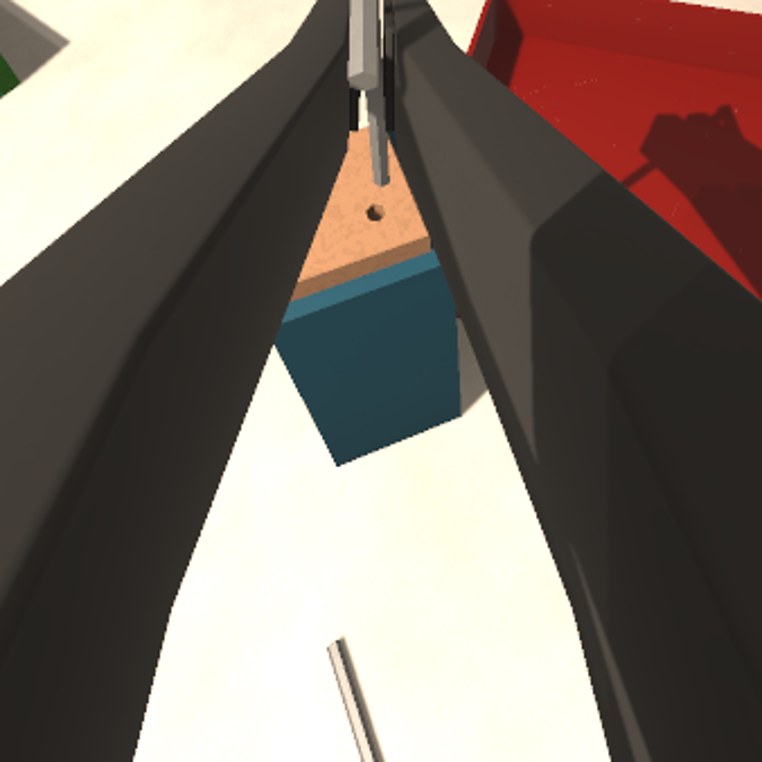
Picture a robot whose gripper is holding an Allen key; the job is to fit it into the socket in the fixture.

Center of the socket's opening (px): (376, 212)
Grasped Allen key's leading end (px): (381, 179)
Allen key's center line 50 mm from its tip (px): (370, 27)
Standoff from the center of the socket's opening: 9.8 mm
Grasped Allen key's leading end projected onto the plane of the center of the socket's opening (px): (385, 204)
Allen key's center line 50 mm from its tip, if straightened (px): (352, 10)
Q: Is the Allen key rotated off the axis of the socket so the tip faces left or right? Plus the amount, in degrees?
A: Left, 3°
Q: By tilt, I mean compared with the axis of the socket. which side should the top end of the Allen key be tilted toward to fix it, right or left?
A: left
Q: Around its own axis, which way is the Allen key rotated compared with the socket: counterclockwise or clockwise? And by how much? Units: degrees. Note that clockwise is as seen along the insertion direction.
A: Hard to tell from this view: somewhere between 37° clockwise and 4° clockwise. I'd look again from closer, or from another side.
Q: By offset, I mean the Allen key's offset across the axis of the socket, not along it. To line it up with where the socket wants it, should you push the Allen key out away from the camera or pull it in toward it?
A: Pull in
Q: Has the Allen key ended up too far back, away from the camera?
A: Yes
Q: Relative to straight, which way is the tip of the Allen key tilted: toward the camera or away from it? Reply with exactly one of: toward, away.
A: away
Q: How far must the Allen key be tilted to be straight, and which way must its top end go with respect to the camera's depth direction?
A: 5 degrees, top end away from the camera
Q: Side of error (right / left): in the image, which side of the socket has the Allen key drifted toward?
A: Right
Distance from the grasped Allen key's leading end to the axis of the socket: 2.9 mm
